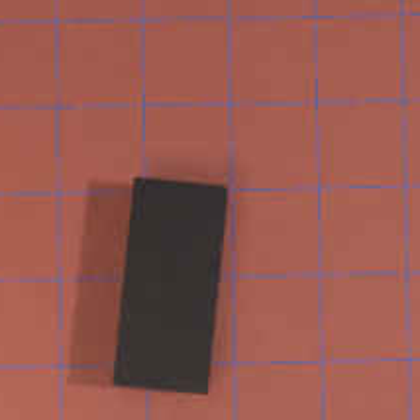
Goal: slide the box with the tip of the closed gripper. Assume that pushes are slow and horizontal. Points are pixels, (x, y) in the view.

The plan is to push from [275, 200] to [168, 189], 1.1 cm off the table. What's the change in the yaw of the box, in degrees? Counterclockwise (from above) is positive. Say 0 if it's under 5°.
33
